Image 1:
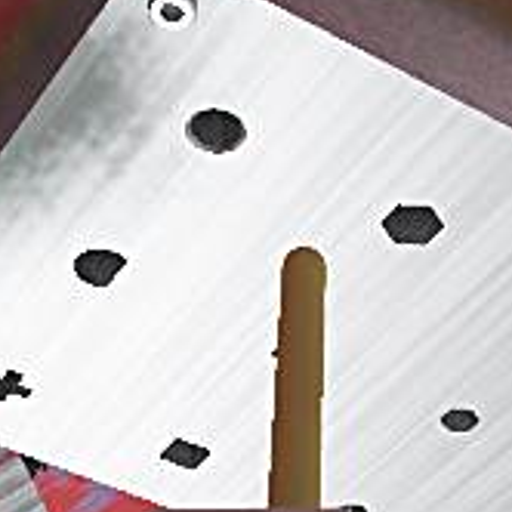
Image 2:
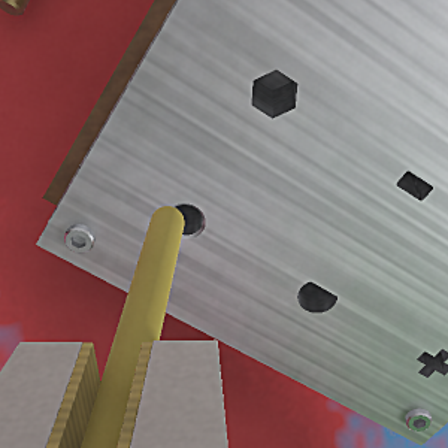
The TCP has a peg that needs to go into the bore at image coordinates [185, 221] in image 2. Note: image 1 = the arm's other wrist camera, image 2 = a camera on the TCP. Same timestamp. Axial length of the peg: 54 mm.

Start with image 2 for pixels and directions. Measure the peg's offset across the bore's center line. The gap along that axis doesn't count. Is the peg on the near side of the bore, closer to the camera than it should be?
Yes
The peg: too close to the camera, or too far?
Too close
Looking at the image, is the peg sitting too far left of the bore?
Yes
